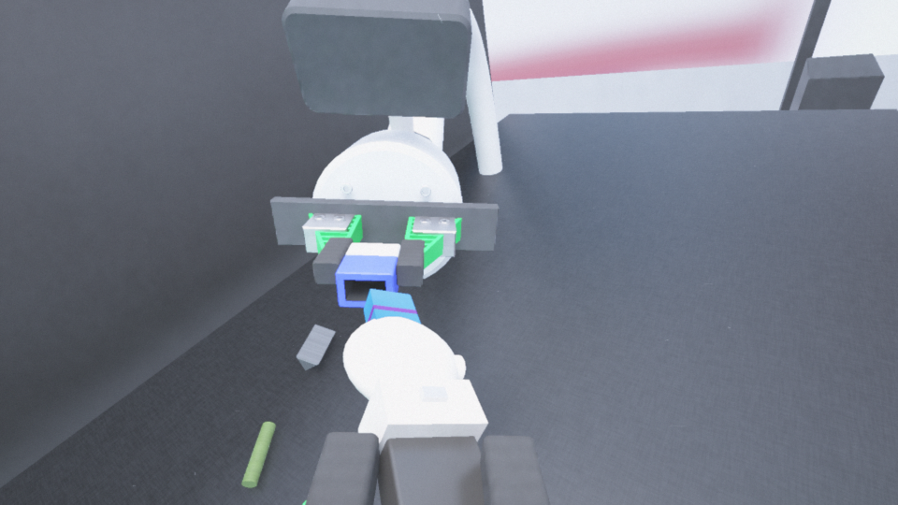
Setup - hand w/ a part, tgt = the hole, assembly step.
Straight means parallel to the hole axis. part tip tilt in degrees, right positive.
-17
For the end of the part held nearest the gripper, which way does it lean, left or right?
right
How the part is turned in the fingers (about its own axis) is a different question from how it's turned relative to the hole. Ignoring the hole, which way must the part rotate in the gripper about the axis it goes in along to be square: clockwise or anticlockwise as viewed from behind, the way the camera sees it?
anticlockwise
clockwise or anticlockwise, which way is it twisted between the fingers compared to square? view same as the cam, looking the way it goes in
clockwise
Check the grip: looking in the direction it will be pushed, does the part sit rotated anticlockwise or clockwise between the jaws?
It sits rotated clockwise between the jaws.
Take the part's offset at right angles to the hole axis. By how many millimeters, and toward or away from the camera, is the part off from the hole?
5.3 mm toward the camera.
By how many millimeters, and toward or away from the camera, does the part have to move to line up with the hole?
5.3 mm away from the camera.
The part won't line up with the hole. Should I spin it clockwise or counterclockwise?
Spin it 19° counterclockwise.
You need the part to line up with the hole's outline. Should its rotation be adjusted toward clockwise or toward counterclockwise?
It should be adjusted toward counterclockwise.
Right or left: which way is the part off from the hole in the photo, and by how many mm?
Right, 7.1 mm
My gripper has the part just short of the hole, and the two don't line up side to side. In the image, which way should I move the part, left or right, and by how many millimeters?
Left, 7.1 mm
